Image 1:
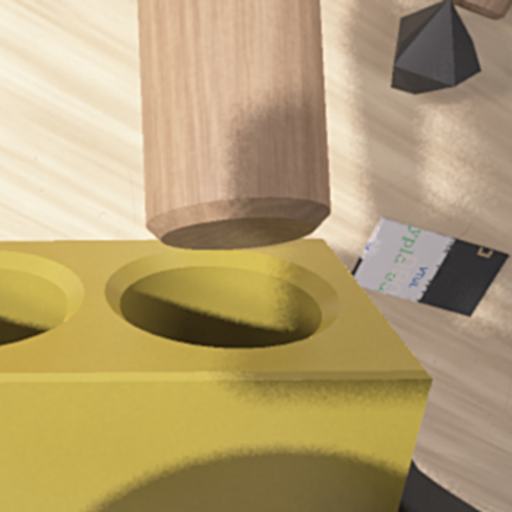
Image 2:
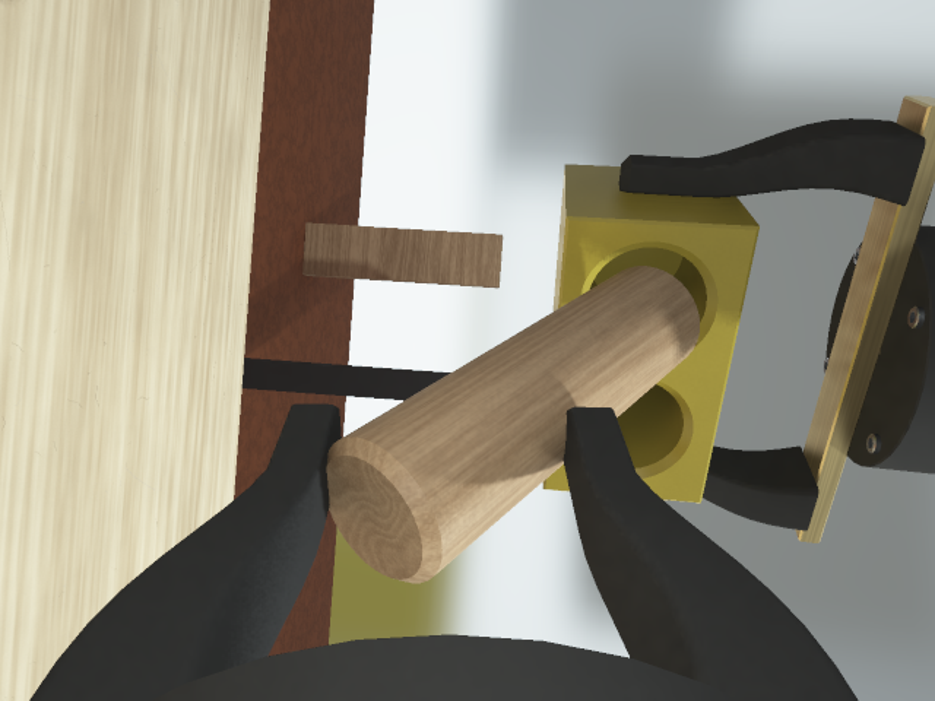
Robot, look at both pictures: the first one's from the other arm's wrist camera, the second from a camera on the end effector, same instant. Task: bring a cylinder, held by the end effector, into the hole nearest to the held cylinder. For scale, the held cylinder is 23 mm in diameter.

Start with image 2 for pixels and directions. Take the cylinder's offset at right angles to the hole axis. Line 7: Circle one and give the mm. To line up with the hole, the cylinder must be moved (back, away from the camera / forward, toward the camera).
Back, away from the camera, 1 mm
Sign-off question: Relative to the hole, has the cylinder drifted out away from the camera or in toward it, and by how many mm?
In toward the camera, 1 mm
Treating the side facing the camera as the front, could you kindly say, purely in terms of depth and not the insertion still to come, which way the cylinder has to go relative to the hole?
Toward the back
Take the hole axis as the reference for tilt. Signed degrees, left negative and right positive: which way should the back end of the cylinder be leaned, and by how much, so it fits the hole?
+31°
